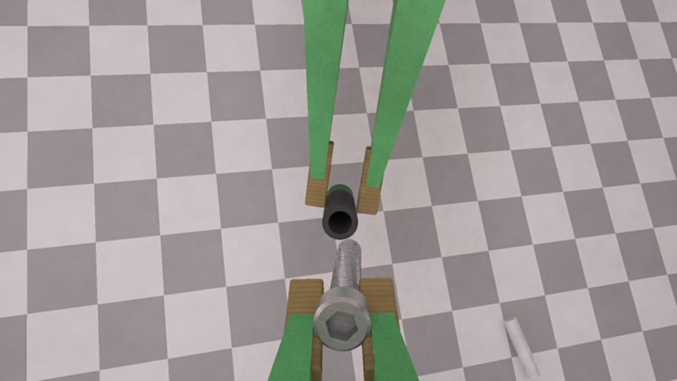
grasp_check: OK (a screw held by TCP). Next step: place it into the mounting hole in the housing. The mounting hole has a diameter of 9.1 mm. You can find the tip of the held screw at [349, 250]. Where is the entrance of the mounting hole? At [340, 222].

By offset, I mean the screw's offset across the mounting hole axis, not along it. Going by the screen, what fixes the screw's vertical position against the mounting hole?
Bring it higher

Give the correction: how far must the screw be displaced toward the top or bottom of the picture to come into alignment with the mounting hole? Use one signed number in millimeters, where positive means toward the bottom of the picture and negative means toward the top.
-4 mm

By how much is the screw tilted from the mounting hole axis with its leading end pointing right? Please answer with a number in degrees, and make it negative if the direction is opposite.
3

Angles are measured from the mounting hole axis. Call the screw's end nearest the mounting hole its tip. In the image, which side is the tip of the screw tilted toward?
Right

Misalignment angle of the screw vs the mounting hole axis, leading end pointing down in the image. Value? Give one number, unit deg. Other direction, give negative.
0
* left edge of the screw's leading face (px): [337, 249]
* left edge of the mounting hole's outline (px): [328, 222]
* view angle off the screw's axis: 17°
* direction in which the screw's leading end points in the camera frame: [0.05, -0.16, 0.99]
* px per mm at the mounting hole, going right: 2.6

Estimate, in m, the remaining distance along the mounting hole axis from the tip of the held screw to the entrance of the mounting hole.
Can't tell exactly from nearly end-on: roughly 0.013 to 0.031 m. A side view would settle it.
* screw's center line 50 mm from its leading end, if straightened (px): [354, 315]
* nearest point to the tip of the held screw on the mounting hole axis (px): [340, 239]
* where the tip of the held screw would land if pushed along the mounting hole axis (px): [348, 232]
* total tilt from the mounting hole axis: 3°
